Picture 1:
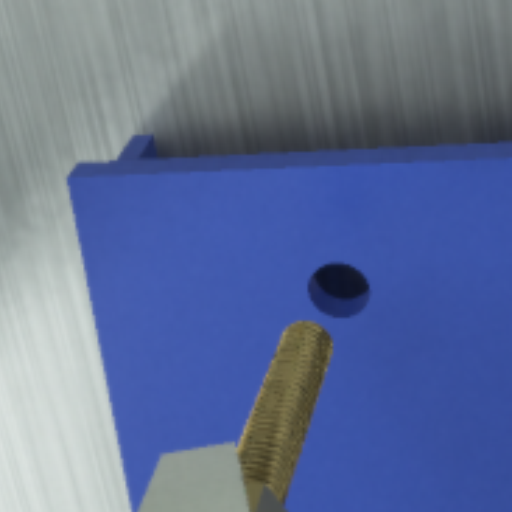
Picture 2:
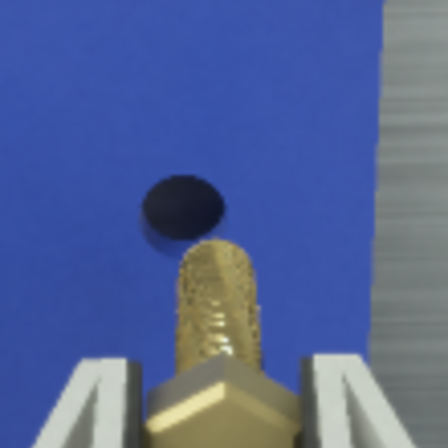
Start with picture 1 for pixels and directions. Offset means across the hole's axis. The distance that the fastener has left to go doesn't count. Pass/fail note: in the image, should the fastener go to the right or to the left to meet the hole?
To the right
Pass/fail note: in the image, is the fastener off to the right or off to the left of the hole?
Off to the left
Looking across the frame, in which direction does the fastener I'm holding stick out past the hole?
To the left.
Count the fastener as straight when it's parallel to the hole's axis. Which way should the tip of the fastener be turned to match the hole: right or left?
Left
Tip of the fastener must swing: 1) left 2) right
1
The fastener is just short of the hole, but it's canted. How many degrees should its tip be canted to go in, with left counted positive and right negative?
+3°
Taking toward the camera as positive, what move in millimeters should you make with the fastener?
-2 mm
